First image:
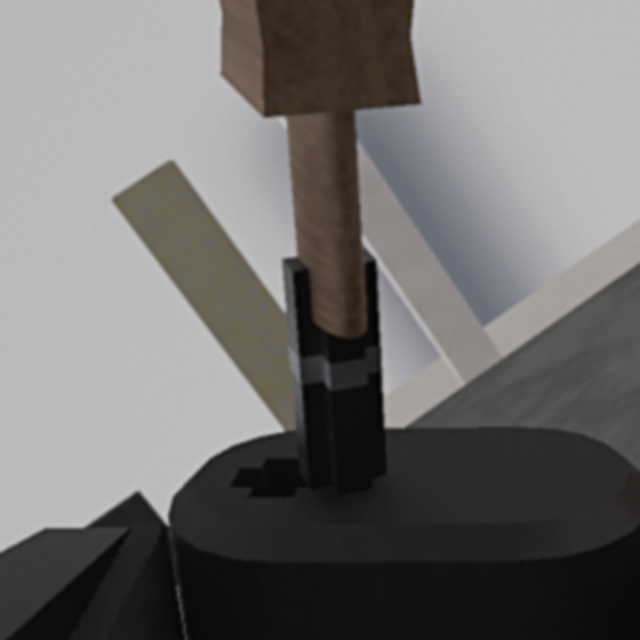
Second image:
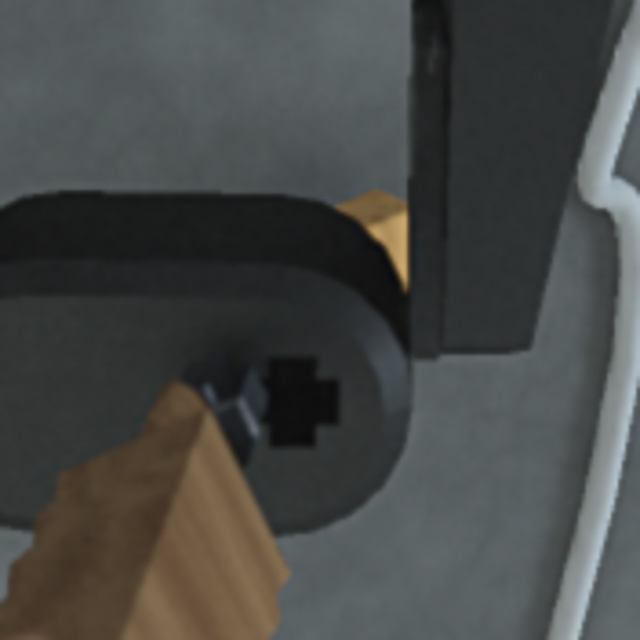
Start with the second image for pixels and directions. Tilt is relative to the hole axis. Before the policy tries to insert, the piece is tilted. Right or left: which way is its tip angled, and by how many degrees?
Right, 3 degrees
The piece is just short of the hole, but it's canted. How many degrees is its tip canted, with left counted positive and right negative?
-3°
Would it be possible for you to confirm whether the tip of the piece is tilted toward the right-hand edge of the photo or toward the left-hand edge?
It is tilted toward the right-hand edge.
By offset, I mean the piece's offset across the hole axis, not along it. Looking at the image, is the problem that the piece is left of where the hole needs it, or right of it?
It's left of it.
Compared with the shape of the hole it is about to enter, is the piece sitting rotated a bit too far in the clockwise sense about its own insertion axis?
No
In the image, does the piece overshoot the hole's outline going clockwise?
No.
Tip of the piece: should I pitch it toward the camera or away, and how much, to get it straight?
Toward, 4°
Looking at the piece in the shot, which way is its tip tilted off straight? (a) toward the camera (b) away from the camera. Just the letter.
b
